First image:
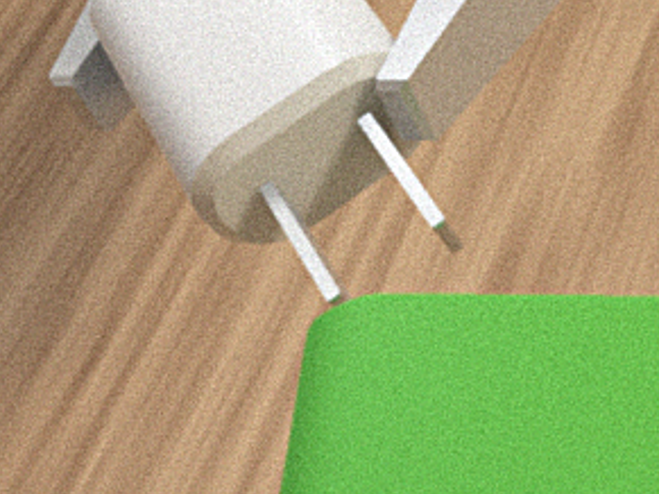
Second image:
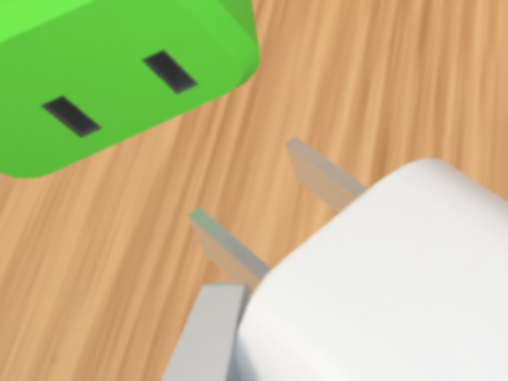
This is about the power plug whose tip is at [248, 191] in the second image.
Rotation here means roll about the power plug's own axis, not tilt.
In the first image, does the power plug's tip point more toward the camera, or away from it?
Toward
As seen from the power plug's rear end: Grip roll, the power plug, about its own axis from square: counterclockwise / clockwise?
Counterclockwise
